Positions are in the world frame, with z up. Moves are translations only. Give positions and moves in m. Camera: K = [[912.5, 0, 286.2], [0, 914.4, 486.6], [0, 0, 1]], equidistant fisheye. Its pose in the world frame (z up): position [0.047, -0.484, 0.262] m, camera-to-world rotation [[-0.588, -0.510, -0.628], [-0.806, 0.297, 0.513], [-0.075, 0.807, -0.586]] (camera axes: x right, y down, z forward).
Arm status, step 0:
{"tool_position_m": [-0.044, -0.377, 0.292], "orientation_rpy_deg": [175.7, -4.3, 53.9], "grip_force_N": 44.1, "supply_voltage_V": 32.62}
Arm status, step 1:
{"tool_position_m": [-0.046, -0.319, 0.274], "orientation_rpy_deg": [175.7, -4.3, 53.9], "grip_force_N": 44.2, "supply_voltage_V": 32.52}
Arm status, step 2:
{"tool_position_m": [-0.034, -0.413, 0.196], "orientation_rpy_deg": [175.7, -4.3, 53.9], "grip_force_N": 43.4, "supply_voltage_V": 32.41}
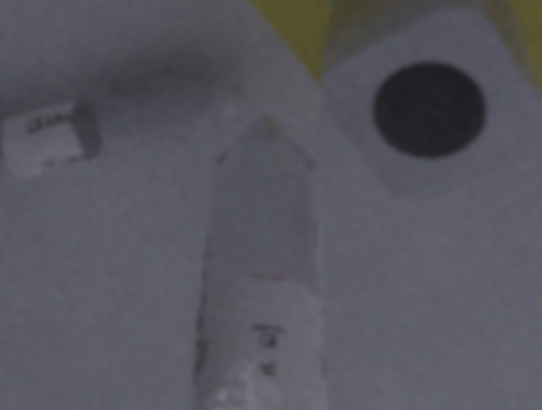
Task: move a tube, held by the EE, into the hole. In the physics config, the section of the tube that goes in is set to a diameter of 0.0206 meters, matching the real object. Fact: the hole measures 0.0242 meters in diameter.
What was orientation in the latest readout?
[175.7, -4.3, 53.9]

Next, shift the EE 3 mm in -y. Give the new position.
[-0.034, -0.416, 0.196]

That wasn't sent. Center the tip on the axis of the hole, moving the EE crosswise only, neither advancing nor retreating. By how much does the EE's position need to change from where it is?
[-0.019, -0.027, 0.000]
